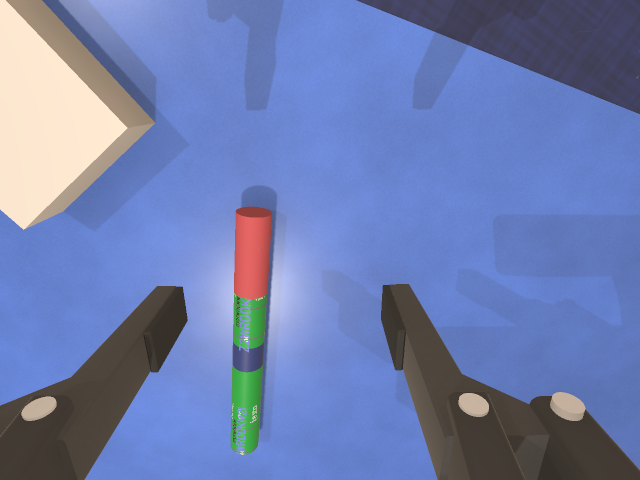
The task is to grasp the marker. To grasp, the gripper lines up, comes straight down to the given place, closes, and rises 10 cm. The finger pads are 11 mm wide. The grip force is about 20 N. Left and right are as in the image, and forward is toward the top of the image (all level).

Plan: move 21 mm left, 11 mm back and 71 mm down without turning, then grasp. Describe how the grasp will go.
It's held firmly, and lifts cleanly.
